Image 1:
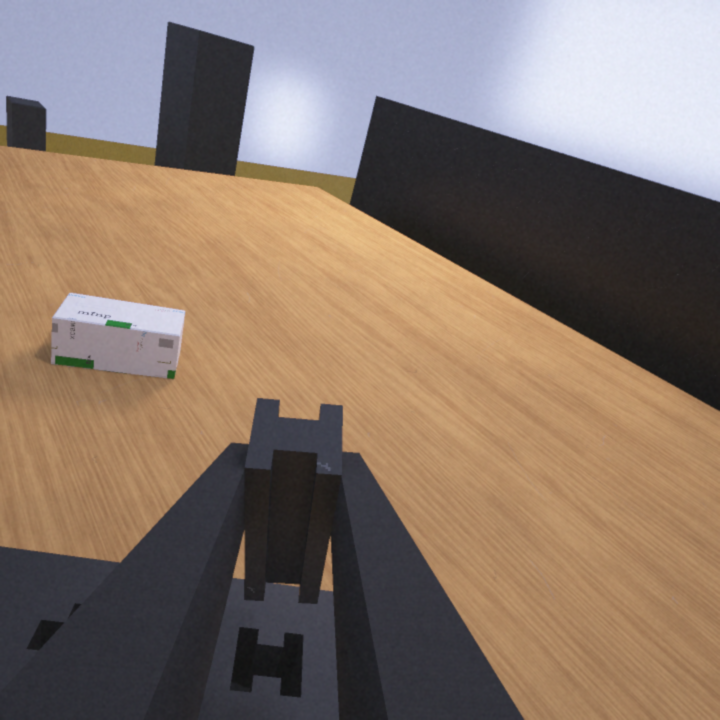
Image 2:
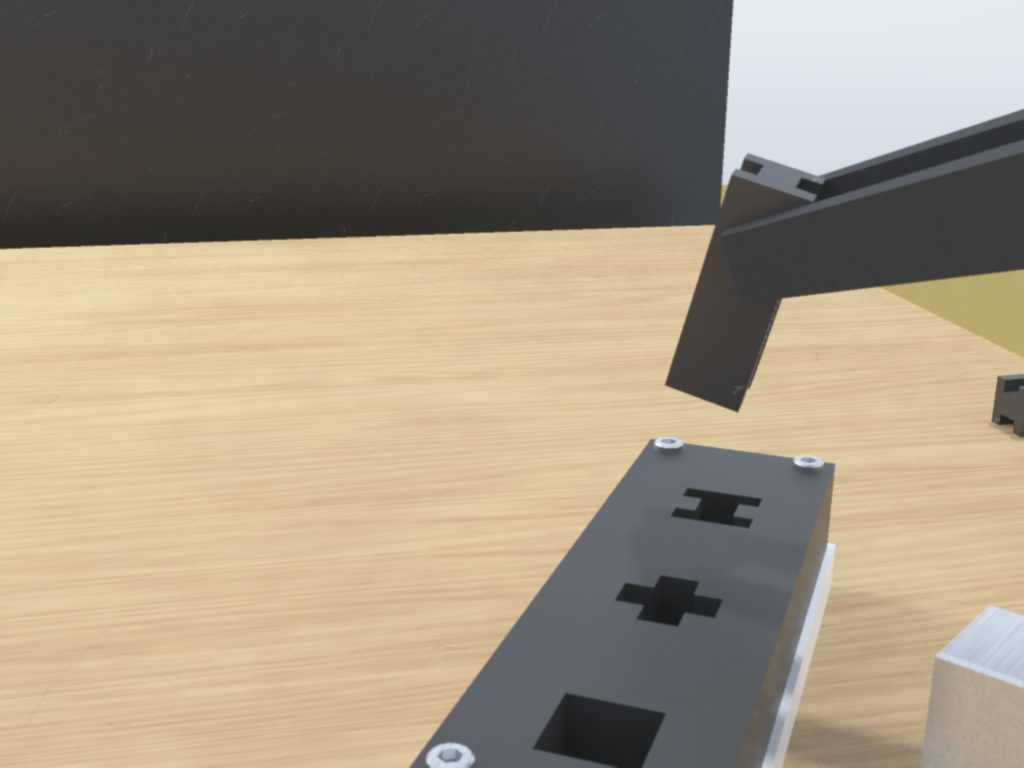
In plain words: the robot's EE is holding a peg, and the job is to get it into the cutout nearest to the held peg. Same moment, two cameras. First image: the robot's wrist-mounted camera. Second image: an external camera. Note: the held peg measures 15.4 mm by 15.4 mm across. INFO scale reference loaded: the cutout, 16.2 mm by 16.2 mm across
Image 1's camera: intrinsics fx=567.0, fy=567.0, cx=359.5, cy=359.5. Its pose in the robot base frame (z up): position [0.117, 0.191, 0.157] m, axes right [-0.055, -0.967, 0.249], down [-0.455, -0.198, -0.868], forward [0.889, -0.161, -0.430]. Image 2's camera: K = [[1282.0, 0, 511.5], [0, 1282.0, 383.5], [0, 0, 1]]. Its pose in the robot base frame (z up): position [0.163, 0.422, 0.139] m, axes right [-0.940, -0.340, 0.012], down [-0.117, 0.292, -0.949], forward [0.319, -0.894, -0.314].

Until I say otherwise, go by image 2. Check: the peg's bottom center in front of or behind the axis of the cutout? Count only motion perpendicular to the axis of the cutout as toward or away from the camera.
in front
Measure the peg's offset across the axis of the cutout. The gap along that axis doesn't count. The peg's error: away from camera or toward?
Toward the camera.
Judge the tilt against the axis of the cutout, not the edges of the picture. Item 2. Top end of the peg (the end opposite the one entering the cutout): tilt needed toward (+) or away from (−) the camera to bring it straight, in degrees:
-10°
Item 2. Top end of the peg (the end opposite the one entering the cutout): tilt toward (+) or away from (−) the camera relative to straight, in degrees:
10°
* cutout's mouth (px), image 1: (268,660)
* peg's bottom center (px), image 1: (284,567)
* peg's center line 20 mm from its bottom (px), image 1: (289,517)
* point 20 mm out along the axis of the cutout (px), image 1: (285,603)
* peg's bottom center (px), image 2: (709,383)
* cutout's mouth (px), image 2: (717,507)
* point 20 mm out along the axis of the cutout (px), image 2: (723,417)
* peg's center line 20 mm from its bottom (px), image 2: (738,296)
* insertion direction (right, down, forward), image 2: [-0.01, 0.95, 0.31]
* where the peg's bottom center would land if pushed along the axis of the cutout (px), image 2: (701,508)
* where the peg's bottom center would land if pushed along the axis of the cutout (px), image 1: (262,648)
